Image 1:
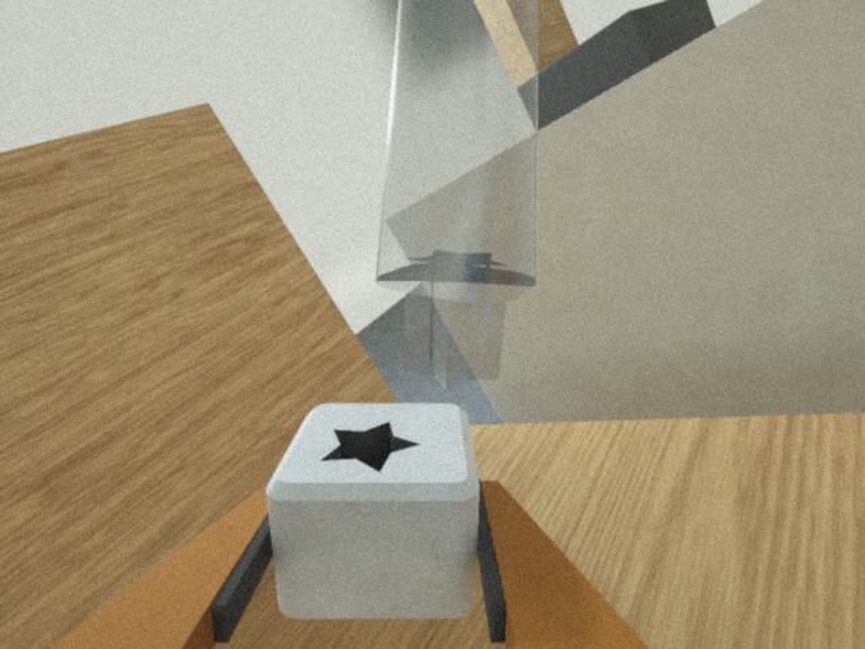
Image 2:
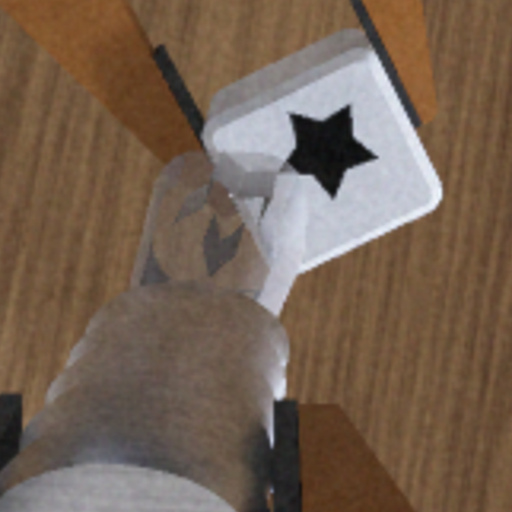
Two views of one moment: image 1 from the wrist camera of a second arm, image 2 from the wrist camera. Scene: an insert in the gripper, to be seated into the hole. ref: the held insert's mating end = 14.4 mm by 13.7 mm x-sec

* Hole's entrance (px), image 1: (369, 444)
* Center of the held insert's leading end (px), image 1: (453, 369)
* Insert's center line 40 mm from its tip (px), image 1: (465, 80)
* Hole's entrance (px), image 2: (326, 149)
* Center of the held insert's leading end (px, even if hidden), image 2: (237, 195)
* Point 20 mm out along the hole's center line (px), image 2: (332, 185)
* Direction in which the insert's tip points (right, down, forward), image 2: [0.05, -0.10, 0.99]
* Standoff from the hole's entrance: 0.0150 m
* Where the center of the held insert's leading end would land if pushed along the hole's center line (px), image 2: (240, 167)
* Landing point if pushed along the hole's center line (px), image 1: (452, 455)
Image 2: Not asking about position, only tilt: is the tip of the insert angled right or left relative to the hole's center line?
Right
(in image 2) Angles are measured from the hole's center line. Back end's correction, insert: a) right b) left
a
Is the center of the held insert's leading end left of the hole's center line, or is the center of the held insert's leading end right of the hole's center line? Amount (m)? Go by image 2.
Left, 0.0142 m
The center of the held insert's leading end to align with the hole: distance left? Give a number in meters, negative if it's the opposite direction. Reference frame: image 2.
-0.0142
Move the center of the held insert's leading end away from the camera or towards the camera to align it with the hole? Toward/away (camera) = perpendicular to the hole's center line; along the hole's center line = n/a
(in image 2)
Towards
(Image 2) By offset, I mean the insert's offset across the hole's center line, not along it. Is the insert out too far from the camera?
Yes
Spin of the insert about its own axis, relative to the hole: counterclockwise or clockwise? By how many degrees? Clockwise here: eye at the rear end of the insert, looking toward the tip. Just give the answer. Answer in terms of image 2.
Clockwise, 28 deg
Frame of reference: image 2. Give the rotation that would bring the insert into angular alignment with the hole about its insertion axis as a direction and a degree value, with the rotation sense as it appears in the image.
anticlockwise 28 deg
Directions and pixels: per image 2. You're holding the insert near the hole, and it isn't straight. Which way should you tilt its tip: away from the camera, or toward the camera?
toward
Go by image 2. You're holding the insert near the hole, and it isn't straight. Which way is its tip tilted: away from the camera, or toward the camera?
away
